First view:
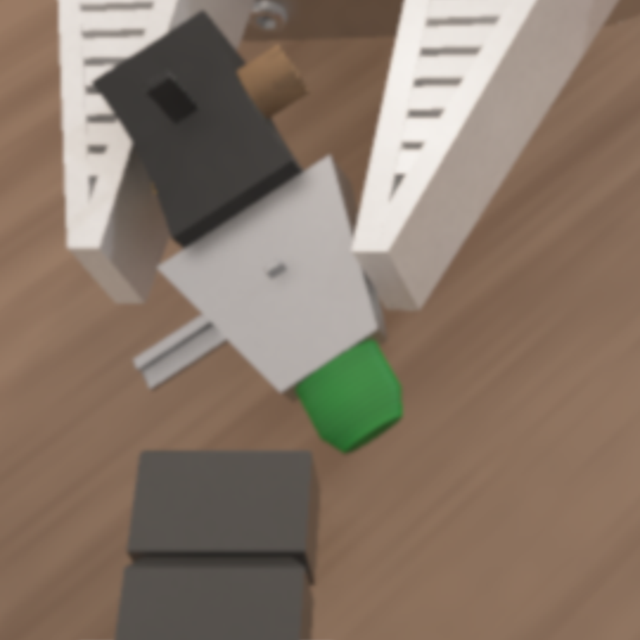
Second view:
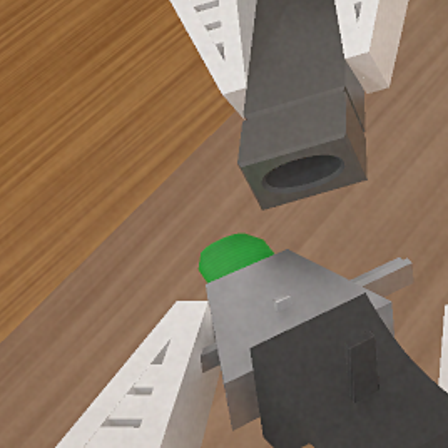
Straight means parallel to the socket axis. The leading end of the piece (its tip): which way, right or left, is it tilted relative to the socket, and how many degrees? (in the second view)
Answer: Left, 27°
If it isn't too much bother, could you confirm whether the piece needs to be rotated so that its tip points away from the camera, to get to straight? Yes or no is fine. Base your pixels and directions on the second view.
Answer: No
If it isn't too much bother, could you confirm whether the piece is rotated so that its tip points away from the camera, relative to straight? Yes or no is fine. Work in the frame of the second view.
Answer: Yes
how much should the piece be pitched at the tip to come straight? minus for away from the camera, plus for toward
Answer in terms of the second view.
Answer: +13°
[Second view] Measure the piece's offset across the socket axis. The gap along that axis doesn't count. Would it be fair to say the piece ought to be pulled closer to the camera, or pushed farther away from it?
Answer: pulled
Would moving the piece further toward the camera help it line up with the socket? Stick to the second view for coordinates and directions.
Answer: Yes
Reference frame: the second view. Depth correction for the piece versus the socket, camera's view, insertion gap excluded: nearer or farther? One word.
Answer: nearer
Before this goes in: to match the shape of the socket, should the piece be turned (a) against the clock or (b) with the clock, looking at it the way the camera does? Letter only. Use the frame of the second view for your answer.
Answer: a
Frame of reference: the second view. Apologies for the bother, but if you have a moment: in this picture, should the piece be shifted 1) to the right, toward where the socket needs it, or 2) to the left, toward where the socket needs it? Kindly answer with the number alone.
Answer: 1
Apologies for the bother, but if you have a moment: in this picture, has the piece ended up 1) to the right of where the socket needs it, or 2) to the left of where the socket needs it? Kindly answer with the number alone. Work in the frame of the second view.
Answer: 2
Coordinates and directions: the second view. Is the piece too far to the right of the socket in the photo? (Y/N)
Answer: N
